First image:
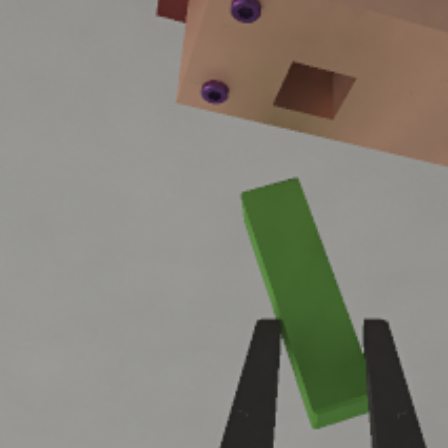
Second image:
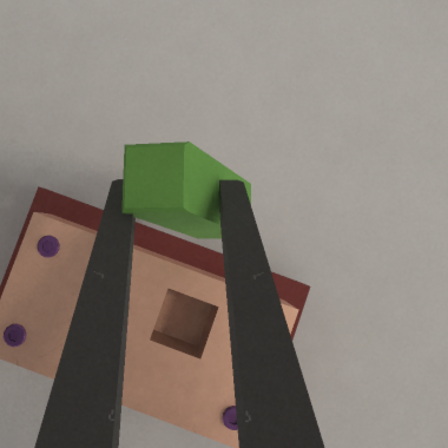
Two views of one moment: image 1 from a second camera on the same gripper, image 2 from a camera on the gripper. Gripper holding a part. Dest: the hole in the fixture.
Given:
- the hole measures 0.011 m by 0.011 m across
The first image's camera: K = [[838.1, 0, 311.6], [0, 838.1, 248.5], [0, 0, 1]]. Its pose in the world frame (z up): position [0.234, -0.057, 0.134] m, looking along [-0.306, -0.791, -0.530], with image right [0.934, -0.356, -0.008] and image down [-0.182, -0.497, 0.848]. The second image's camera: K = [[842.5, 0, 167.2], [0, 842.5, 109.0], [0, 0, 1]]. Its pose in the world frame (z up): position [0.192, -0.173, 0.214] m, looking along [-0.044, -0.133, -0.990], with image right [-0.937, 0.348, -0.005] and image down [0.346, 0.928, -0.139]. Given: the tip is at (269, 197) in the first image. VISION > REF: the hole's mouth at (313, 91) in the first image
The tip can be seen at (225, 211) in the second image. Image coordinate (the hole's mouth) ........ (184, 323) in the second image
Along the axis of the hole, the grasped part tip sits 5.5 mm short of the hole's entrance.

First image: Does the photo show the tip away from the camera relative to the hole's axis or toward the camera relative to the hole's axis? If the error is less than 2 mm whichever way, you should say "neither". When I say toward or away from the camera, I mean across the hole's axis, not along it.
Away
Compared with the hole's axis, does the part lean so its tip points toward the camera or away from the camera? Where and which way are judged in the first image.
Toward
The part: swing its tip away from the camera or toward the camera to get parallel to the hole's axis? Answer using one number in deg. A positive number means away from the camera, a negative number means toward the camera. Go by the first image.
6
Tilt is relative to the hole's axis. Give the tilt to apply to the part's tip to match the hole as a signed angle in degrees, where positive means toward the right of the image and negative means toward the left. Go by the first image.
+19°
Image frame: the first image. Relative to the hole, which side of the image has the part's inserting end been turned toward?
Left
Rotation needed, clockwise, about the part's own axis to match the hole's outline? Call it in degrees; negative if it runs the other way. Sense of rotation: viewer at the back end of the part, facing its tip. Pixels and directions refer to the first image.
20
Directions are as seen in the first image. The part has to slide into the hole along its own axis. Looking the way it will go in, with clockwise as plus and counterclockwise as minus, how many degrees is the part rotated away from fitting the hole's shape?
-20°
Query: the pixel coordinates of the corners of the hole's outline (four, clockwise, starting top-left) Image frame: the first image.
(292, 61), (357, 78), (333, 120), (272, 105)
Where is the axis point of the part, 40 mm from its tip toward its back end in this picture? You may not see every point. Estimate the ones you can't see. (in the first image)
(339, 398)
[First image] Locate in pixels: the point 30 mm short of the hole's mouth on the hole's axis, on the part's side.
(312, 244)
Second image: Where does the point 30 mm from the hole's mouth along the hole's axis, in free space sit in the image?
(186, 343)
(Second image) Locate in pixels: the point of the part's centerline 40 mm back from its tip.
(159, 179)
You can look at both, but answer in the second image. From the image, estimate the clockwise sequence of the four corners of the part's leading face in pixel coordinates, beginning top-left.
(203, 188), (249, 187), (248, 235), (202, 236)
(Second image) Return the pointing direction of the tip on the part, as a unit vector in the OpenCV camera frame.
[0.32, 0.24, 0.92]
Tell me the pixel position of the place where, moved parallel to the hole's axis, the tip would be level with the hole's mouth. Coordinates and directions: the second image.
(224, 212)
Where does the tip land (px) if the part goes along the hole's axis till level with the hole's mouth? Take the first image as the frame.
(270, 173)
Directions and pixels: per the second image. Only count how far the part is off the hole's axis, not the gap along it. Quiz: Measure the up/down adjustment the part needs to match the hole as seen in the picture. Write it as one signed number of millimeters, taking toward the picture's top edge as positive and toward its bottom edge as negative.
-22 mm
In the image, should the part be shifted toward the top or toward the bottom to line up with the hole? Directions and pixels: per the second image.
Toward the bottom
